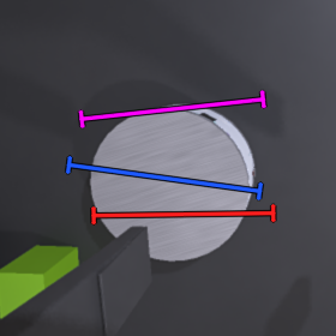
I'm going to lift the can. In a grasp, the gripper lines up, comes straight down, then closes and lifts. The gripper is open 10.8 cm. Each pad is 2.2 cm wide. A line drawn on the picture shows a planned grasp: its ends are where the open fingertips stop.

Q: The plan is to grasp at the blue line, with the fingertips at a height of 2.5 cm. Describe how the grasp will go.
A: It's held firmly, and lifts cleanly.
